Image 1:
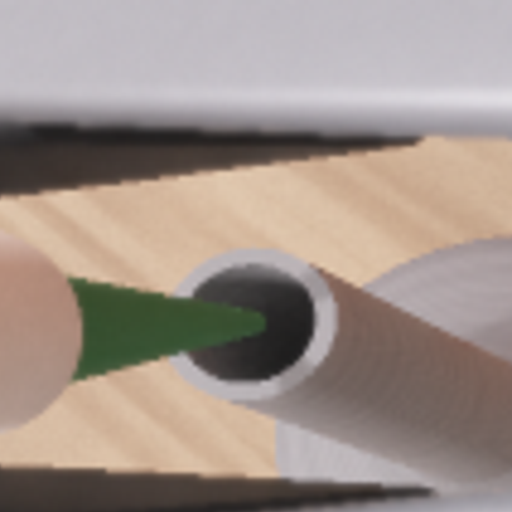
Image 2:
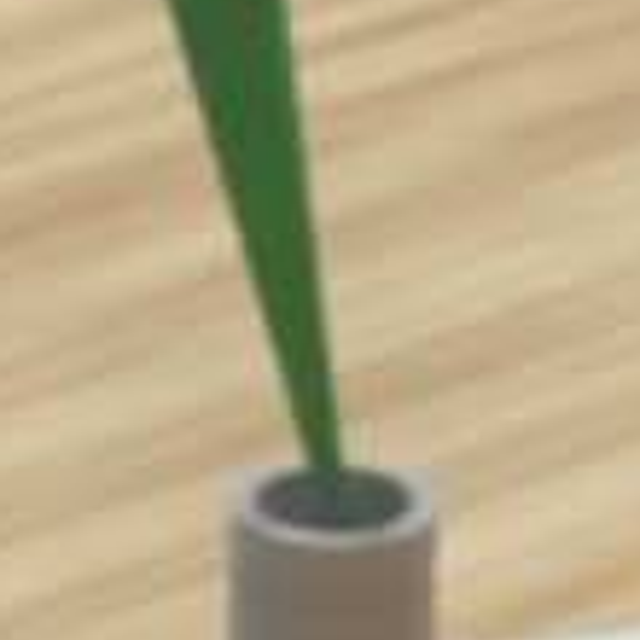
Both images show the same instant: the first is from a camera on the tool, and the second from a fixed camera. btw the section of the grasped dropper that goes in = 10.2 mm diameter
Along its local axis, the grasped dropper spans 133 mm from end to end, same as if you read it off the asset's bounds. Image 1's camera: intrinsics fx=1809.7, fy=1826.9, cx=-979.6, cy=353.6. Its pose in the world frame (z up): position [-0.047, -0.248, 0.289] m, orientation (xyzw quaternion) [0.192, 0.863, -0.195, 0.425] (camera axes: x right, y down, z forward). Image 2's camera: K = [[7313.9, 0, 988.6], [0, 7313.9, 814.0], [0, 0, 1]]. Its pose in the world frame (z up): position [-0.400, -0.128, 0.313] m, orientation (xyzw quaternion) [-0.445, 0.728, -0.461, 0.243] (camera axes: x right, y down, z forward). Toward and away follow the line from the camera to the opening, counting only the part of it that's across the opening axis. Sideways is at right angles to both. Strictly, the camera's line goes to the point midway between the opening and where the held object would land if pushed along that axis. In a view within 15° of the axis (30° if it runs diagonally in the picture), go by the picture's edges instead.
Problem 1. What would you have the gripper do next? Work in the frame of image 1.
Swing the grasped dropper's back end 8.8° up in the image and 7.9° farther from the camera, pivoting on its tip. Move the grasped dropper 0.6 mm farther from the camera. Then guide it straight in.
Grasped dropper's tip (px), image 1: (253,322)
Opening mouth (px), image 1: (246,323)
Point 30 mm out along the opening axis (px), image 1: (86,255)
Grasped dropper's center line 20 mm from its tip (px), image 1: (163,325)
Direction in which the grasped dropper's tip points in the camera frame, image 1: [0.79, -0.02, 0.61]
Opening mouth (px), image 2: (333,499)
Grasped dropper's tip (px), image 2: (333,499)
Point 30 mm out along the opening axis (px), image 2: (341,72)
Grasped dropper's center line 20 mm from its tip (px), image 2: (275,225)
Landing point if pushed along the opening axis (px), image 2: (333,504)
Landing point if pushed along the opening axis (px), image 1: (255,323)
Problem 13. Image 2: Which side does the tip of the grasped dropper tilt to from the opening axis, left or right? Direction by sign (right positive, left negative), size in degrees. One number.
+11.6
